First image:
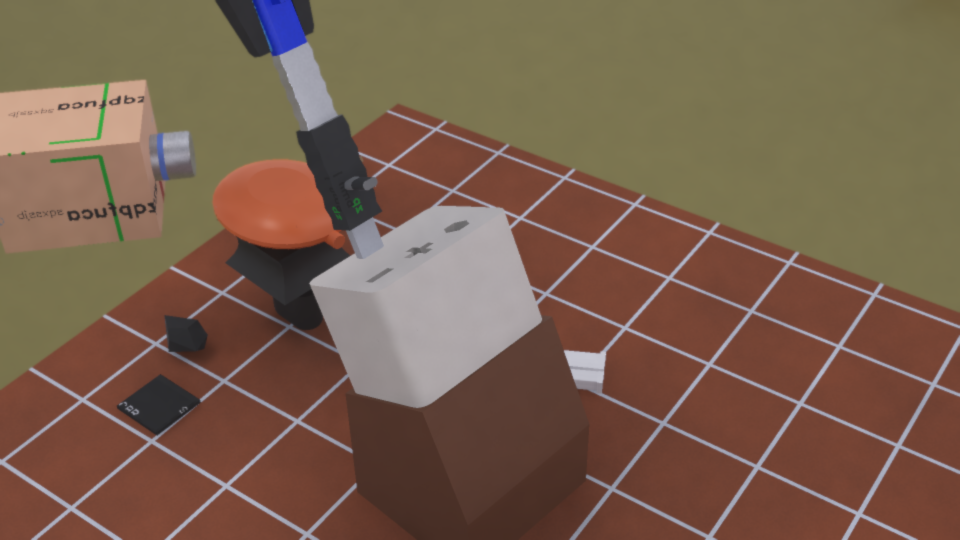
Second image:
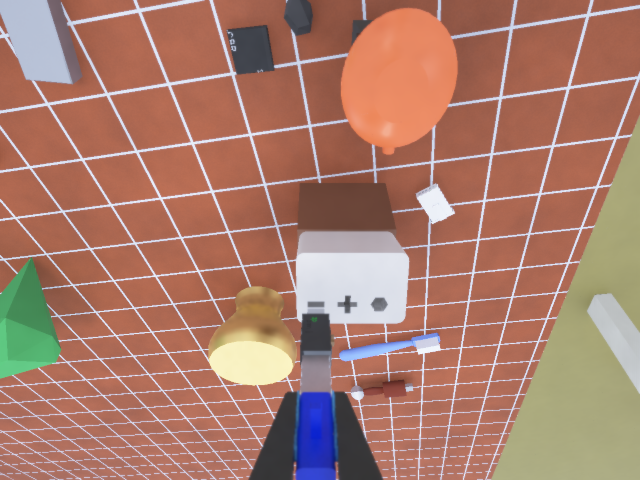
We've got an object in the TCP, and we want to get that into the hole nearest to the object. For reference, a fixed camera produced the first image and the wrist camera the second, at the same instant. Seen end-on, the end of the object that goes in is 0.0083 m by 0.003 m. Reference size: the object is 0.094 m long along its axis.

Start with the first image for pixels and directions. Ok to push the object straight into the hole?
Yes. It's lined up and straight, so guide it straight in.

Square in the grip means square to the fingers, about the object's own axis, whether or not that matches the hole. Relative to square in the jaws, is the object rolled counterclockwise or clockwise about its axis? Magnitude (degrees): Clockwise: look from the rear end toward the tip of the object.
0 deg
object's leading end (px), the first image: [370, 252]
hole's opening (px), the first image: [379, 275]
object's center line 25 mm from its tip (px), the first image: [340, 175]
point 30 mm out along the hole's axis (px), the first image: [343, 183]
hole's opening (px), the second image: [315, 304]
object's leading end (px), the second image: [315, 311]
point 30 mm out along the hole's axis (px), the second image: [315, 335]
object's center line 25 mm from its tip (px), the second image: [315, 338]
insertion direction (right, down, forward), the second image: [0.00, -0.28, 0.96]
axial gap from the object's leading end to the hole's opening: 7.5 mm
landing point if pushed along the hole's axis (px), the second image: [315, 304]
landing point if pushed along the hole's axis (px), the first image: [379, 275]
